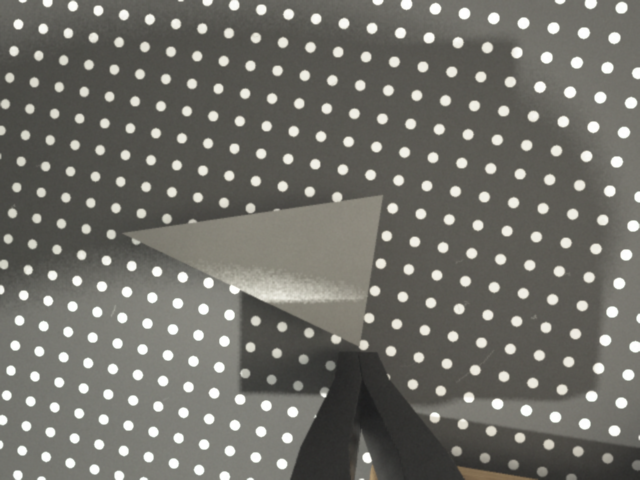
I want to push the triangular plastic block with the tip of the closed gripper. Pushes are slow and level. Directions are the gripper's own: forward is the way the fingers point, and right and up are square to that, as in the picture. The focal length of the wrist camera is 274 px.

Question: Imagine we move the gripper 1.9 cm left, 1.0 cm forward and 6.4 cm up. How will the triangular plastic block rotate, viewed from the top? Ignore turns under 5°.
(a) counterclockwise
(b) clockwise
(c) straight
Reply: a

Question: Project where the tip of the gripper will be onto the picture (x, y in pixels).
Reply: (313, 231)

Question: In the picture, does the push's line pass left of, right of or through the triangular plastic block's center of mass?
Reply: Right of it
